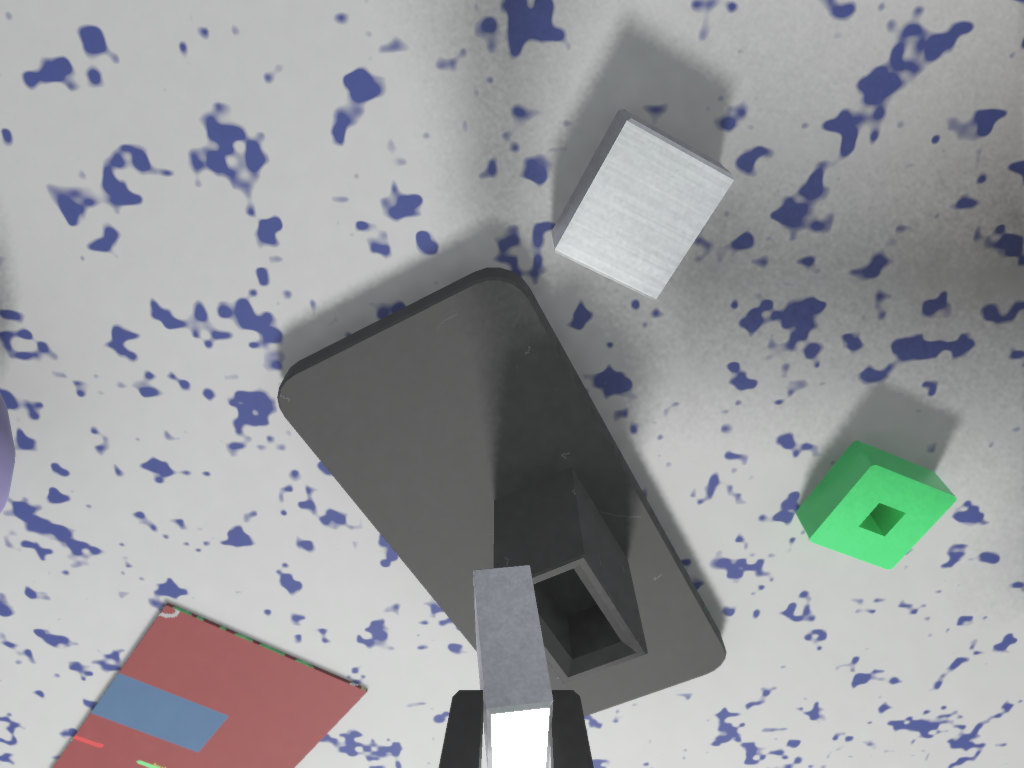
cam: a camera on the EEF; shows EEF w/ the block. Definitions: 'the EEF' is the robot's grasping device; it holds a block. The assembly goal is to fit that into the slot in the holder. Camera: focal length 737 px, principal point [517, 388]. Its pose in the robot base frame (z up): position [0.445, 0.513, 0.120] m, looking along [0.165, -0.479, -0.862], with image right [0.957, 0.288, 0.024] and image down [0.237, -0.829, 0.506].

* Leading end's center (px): [501, 604]
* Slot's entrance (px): [573, 624]
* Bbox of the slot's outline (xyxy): [521, 576, 623, 668]
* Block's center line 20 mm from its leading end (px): [516, 720]
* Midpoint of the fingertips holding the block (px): [516, 699]
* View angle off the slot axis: 48.4°
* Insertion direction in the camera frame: [-0.02, -0.51, 0.86]
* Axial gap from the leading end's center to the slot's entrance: 8 mm
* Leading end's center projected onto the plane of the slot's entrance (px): [501, 571]
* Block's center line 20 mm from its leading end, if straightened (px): [502, 711]

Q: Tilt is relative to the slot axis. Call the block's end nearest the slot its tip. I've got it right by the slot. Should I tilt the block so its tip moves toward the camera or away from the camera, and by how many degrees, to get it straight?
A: Tip away from the camera, 6.9°

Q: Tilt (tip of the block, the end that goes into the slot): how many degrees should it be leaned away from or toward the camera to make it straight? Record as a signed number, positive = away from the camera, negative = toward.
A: 6.9°

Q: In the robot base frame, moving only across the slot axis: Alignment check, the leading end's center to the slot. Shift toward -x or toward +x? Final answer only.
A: +x

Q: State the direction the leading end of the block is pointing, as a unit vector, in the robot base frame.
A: [-0.13, 0.08, -0.99]

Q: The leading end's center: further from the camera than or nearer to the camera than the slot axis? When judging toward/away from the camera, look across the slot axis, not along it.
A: Nearer

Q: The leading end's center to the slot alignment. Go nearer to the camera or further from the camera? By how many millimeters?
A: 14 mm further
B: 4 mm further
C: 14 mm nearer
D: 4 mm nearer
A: A

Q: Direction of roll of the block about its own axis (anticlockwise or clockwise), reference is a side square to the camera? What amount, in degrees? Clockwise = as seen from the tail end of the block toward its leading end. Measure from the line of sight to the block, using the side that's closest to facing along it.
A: Clockwise, 4.3°

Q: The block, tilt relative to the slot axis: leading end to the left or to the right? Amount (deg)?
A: Left, 5.3°

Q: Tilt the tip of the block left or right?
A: Right

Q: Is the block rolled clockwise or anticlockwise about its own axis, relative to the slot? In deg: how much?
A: Clockwise, 27.5°

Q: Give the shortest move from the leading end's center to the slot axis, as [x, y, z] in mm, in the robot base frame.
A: [16.4, -9.1, 0.0]

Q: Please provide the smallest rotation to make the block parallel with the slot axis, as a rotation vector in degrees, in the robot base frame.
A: [-5, -7, 0]
